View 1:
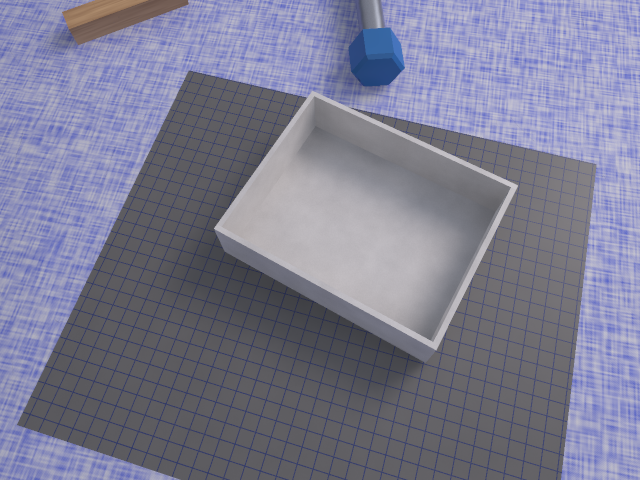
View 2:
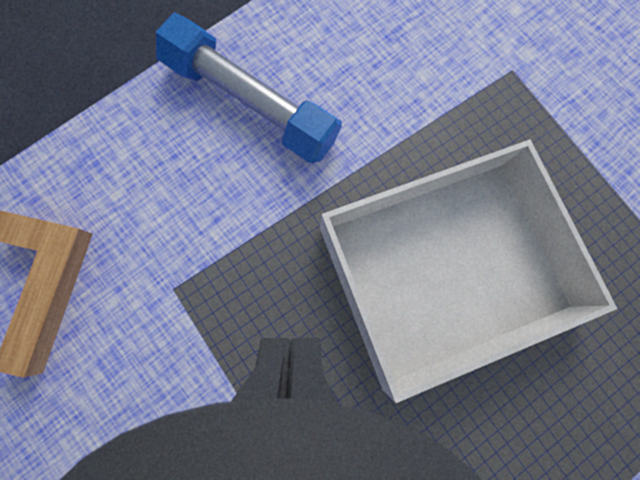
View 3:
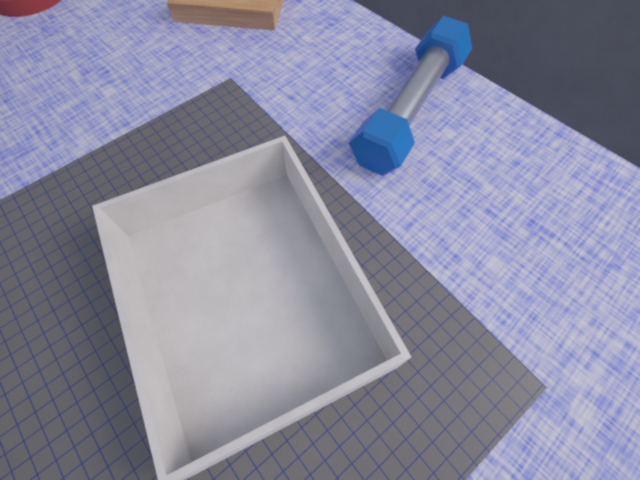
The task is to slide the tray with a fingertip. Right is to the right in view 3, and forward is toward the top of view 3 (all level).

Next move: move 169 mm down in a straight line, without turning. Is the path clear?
Yes
